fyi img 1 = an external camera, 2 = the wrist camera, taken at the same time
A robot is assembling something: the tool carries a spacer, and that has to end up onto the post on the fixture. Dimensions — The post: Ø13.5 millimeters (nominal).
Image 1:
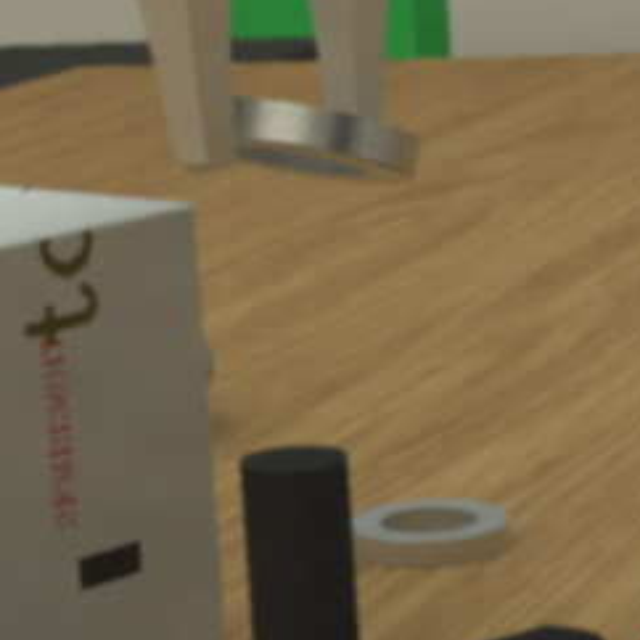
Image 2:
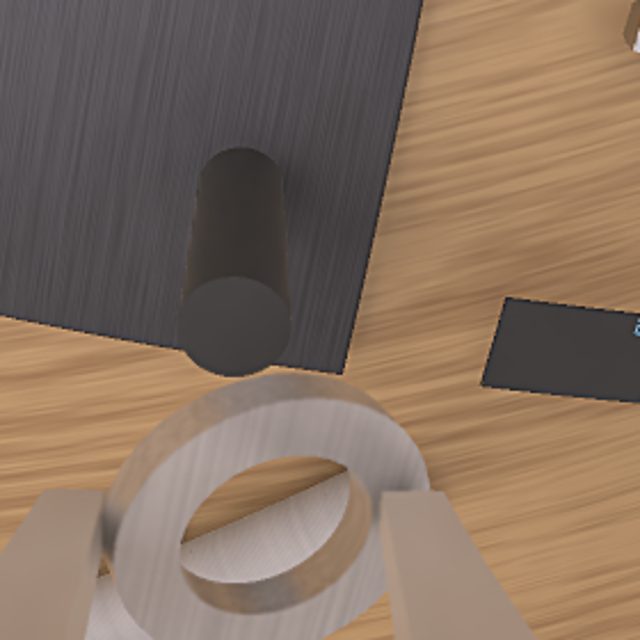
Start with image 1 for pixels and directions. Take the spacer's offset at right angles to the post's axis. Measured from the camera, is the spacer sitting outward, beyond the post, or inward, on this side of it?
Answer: Outward
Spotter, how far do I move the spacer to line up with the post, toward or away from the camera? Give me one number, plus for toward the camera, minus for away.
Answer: +1.6 mm
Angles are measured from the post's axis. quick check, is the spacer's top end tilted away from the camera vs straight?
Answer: yes
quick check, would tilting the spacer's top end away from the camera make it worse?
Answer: yes
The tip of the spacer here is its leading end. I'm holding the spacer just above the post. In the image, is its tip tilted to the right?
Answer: No
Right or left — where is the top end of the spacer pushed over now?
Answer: It is pushed over to the right.
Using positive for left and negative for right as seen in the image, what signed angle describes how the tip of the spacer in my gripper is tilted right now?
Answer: 14°
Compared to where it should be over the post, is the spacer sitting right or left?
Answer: right
